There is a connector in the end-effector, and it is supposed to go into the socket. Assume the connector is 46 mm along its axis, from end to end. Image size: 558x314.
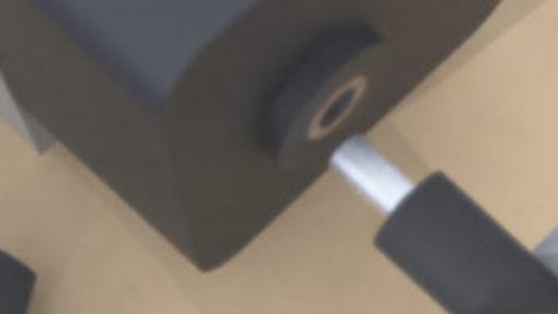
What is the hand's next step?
Shift the connector 3.1 mm toward the top of the picture and 6.2 mm nearer to the camera. Then push it straight in.
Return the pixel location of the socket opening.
[337, 108]
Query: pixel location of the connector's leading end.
[339, 146]
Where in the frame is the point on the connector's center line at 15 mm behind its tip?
[432, 231]
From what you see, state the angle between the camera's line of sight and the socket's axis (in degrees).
74
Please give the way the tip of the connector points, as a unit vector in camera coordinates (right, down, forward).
[-0.74, -0.67, 0.03]
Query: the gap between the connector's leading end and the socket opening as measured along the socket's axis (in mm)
1.5
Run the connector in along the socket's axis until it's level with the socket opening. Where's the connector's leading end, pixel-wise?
[330, 138]
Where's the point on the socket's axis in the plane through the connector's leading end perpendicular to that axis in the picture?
[347, 117]
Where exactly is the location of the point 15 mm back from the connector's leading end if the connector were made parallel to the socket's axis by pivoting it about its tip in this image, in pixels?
[432, 231]
